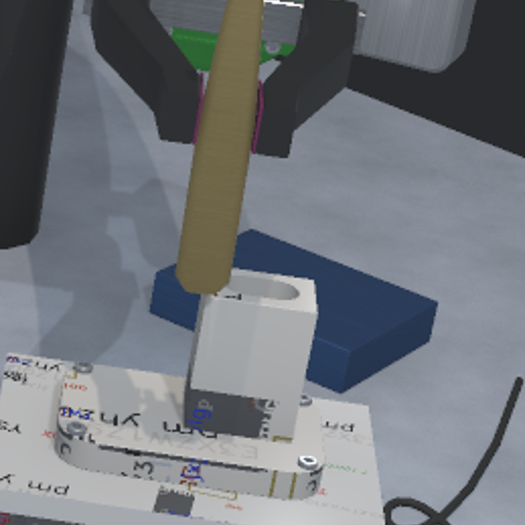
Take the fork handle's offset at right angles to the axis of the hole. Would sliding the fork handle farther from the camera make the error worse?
No

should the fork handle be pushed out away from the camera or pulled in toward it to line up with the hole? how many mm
pushed out away from the camera, 28 mm

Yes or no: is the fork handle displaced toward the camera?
Yes

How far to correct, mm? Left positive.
-17 mm

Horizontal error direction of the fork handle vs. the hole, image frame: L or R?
L

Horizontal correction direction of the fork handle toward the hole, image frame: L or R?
R
